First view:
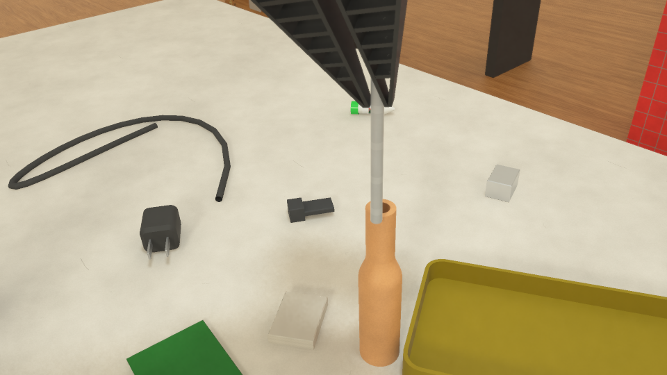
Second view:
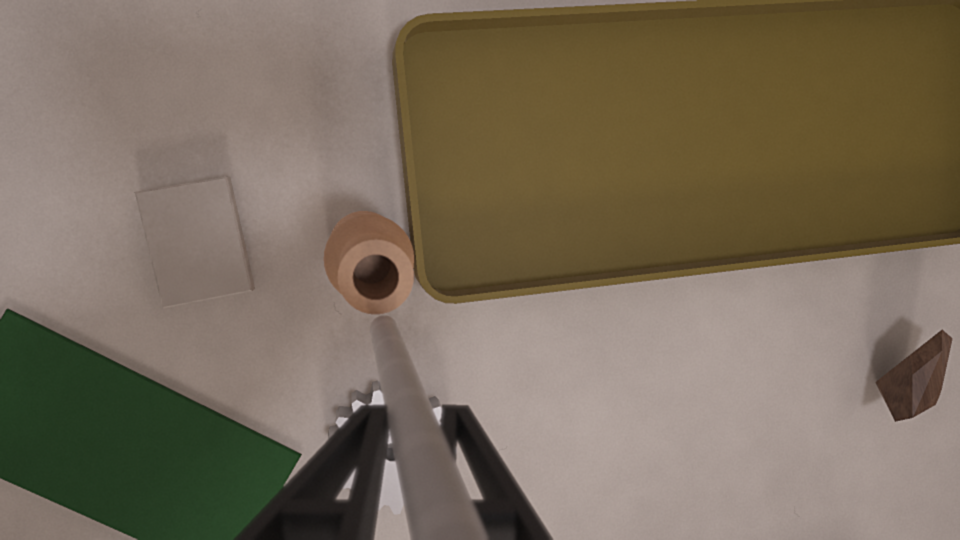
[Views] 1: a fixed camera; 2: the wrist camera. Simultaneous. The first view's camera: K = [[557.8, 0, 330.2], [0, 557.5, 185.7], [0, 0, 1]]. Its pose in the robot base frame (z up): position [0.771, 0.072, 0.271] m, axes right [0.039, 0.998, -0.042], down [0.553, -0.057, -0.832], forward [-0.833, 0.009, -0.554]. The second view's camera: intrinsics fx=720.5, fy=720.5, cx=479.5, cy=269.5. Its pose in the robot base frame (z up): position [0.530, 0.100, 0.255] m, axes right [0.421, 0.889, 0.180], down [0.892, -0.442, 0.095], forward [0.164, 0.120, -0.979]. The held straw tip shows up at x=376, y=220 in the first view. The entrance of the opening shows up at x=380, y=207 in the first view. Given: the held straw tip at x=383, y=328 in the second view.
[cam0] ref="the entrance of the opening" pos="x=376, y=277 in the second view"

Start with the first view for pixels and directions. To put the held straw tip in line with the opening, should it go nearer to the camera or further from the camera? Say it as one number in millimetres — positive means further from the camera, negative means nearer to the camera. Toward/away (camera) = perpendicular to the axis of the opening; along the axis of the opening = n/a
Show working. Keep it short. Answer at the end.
Leading end at x=376, y=220, opening at x=380, y=207
Gap along the axis ≈ 0.2 mm
Pushed straight in, it lands at x=376, y=220
Its miss has a component of 12.9 px nearer to the camera
Scale that way ≈ 1.21 px/mm
Offset = 12.9 / 1.21 = 10.7 mm
Final answer: 10.7
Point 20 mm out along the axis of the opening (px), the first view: x=381, y=173
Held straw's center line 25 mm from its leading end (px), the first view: x=376, y=176
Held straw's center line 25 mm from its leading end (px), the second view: x=391, y=354
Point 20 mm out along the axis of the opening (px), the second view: x=380, y=289
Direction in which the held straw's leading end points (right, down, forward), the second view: [-0.18, -0.10, 0.98]
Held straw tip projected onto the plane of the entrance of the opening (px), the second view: x=383, y=328
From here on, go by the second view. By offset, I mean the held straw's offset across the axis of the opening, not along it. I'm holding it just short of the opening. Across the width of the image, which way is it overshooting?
To the right.
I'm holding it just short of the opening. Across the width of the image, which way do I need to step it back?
To the left.
